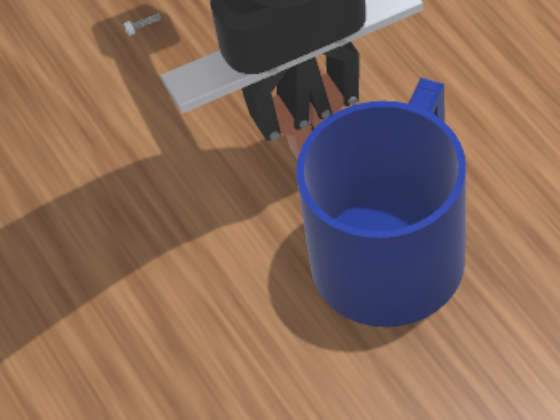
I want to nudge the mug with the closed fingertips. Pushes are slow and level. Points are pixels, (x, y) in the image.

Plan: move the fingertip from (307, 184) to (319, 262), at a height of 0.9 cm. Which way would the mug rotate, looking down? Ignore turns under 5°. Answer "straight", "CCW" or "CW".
CCW
